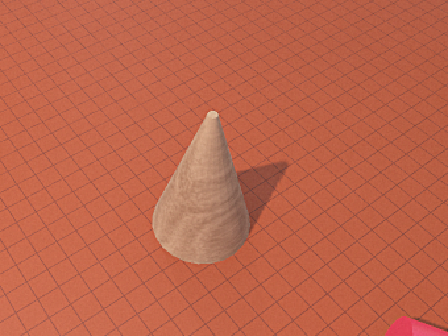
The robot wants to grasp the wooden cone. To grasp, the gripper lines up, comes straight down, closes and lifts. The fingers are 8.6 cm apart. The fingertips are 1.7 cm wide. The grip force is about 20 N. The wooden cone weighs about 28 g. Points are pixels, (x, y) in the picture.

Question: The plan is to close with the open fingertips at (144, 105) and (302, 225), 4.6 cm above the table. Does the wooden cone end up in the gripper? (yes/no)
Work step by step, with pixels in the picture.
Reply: Way in: clear.
The fingers overlap it by 2.4 cm from their tips.
Width at the pads: 1.8 cm
Once gripped, the pads press on it about 15° from head-on.
Weight: about 28 g
Center of mass: (203, 197), 0.1 cm horizontally from the middle of where it's gripped
The pads can hold that.
Answer: yes
